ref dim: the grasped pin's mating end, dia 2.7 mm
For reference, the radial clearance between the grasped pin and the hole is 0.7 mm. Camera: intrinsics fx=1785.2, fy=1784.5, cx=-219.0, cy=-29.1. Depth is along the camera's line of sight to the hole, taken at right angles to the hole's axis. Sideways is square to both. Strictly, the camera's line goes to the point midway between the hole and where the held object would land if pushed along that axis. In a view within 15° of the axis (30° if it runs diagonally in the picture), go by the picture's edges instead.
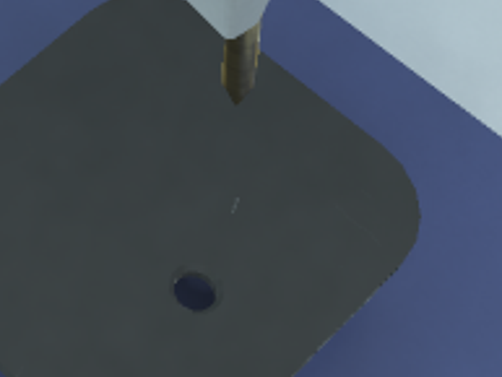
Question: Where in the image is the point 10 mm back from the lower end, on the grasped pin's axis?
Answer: [241, 42]
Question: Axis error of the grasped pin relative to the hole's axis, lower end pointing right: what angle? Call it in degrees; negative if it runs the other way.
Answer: 8
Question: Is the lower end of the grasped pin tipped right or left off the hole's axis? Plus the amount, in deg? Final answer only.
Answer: Right, 8 degrees
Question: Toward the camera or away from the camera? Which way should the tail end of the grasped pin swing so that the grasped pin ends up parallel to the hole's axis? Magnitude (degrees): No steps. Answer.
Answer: Away, 6 degrees
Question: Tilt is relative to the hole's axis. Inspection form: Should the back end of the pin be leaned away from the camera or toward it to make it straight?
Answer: The back end should be leaned 6° away from the camera.
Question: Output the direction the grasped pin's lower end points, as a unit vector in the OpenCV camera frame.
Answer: [0.16, 0.56, 0.81]
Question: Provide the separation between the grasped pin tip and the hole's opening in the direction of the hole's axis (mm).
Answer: 29.3 mm
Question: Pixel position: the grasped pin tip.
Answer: [236, 103]
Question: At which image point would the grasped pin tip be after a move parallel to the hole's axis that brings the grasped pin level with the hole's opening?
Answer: [173, 260]
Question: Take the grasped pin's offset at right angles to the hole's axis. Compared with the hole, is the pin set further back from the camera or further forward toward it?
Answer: Further back
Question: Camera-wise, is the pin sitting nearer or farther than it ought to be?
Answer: farther
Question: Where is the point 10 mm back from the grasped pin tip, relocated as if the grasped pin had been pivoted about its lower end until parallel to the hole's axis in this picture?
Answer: [262, 38]
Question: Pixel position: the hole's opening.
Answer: [196, 288]
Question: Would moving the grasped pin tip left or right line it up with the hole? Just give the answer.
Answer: Right
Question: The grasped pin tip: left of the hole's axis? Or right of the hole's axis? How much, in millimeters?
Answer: Left, 3.0 mm
